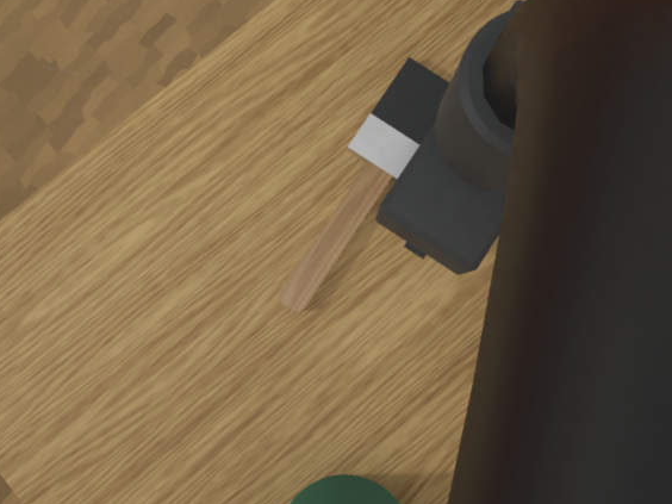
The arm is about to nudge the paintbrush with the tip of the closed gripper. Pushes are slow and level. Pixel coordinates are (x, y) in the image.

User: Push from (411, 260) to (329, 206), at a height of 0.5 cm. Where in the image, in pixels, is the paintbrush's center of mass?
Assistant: (381, 167)

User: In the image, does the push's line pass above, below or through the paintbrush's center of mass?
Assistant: Below it

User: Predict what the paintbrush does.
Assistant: It slides, and turns clockwise by about 20° (seen from above).
